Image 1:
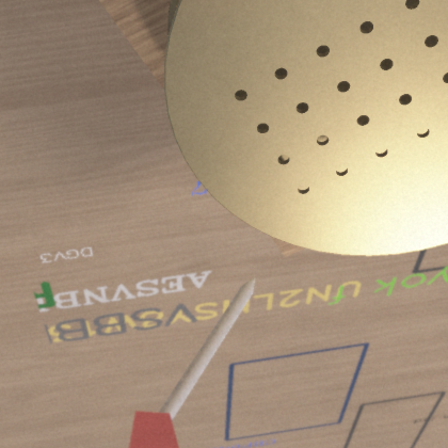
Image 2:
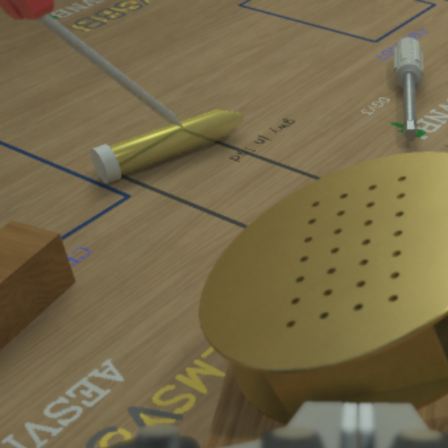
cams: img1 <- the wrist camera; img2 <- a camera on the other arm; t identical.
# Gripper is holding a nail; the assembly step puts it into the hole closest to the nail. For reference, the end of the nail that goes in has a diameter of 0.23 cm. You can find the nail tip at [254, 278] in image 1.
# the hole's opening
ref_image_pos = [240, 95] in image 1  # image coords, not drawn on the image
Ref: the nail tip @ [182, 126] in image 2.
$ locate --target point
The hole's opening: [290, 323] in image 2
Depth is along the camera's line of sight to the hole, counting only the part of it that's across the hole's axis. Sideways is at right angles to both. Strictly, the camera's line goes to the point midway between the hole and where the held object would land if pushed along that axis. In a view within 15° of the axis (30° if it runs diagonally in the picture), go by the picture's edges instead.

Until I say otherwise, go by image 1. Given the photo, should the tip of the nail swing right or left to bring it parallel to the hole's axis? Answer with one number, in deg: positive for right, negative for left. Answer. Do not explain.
-24.1
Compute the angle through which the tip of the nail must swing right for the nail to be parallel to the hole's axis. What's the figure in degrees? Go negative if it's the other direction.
-24.1
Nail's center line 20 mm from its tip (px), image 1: [206, 352]
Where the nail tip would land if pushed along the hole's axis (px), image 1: [244, 95]
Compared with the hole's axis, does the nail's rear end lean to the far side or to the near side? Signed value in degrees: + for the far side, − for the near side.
-3.2
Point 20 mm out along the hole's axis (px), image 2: [260, 269]
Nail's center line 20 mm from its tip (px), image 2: [113, 73]
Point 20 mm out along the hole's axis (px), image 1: [243, 143]
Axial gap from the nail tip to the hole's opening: 62.5 mm
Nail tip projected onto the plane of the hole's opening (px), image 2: [292, 322]
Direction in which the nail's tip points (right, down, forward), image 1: [0.46, -0.58, 0.67]
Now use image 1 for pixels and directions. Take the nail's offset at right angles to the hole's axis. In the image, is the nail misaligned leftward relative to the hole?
No
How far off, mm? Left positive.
-0.7 mm
